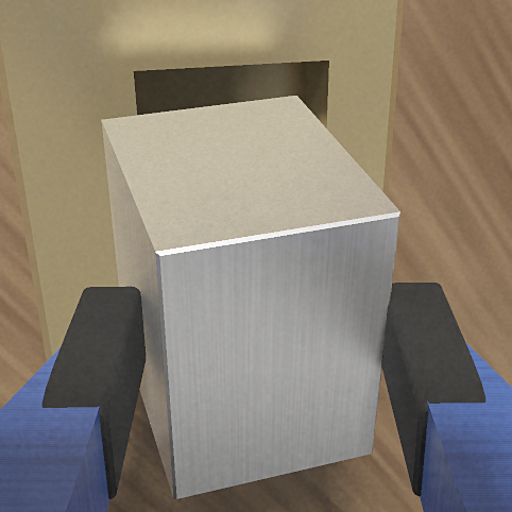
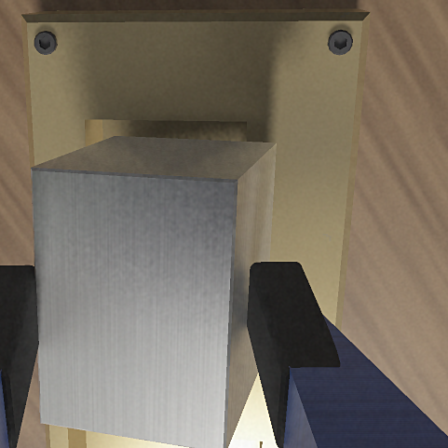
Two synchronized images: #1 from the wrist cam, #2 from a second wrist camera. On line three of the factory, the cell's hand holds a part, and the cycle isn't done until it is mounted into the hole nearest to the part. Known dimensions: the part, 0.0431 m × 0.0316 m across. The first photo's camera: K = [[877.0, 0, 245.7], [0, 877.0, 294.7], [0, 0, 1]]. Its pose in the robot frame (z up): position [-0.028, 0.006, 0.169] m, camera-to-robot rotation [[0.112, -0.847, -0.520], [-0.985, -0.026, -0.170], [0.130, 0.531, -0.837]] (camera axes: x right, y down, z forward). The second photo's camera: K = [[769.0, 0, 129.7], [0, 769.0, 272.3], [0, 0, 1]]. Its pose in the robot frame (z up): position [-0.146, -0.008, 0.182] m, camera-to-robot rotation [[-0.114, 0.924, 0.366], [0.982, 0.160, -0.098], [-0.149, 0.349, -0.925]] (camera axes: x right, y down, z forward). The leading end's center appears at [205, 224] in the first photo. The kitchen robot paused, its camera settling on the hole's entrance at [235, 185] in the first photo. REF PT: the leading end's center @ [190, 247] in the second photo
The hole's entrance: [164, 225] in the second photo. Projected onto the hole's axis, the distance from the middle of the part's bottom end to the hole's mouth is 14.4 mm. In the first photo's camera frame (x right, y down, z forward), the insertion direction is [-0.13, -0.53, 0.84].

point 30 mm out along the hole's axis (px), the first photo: [258, 267]
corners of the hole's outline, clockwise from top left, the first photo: [133, 71], [329, 60], [320, 282], [152, 296]
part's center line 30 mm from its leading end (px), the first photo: [258, 326]
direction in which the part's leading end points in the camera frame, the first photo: [-0.29, -0.56, 0.78]
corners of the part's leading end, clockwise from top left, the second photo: [117, 137], [274, 144], [262, 354], [118, 336]
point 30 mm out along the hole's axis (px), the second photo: [146, 273]
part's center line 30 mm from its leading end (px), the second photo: [147, 294]
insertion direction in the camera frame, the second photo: [0.15, -0.35, 0.93]
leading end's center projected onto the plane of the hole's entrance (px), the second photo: [195, 226]
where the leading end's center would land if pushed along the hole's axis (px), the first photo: [198, 188]
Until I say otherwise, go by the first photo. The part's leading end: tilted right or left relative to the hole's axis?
left
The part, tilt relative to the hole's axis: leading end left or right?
left
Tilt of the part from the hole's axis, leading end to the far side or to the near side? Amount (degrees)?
near side, 5°
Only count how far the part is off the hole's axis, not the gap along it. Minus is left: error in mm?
-7 mm
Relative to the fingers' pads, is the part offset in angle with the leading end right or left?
left
